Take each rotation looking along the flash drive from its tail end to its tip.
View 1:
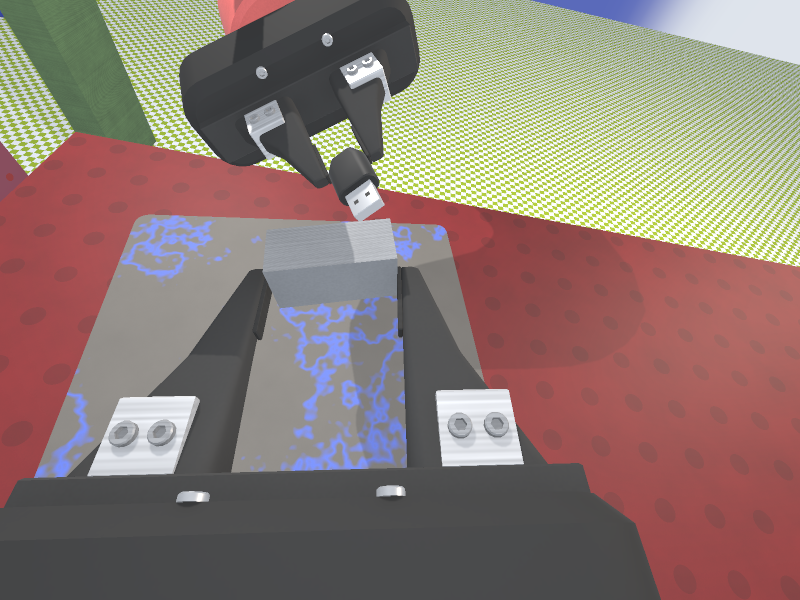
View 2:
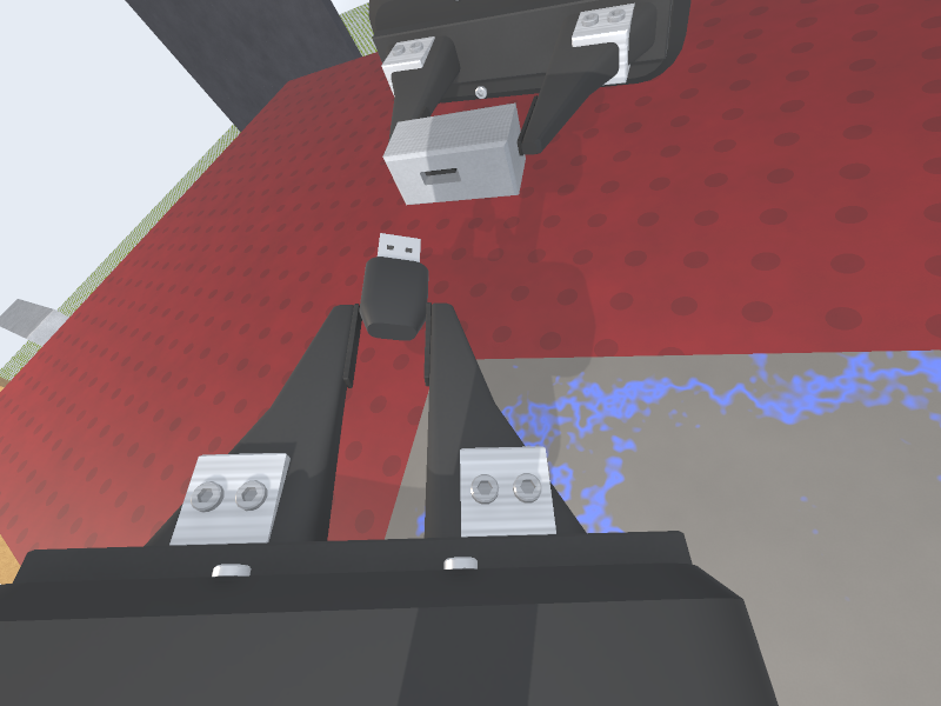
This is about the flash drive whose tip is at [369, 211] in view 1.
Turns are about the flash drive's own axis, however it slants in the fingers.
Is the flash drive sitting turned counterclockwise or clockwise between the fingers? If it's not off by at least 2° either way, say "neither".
Clockwise
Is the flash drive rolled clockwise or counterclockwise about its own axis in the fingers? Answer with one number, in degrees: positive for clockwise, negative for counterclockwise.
12
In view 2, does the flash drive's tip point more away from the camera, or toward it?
Away
